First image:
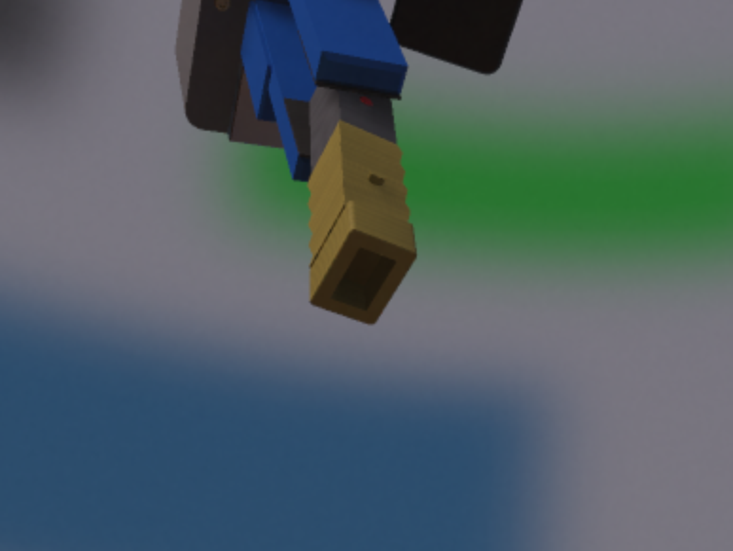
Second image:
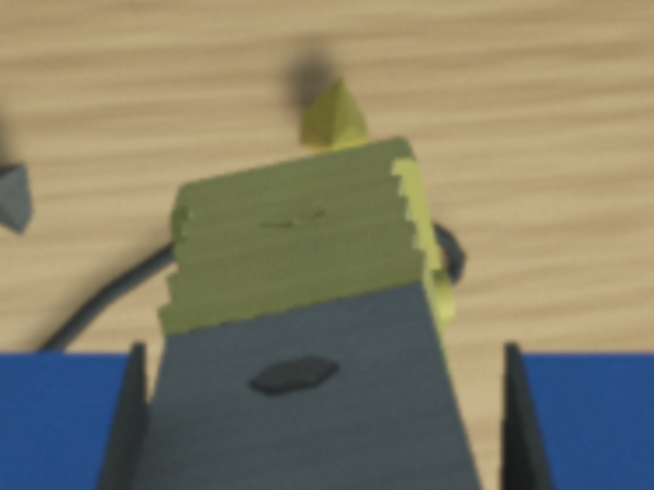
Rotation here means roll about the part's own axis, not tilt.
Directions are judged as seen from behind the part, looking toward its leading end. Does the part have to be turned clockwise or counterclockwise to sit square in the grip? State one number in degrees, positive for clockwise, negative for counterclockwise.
+12
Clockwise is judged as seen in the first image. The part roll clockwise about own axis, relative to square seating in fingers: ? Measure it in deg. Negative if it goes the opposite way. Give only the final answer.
+12
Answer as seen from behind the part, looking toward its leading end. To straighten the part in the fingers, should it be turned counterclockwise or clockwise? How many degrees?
Clockwise, 12°
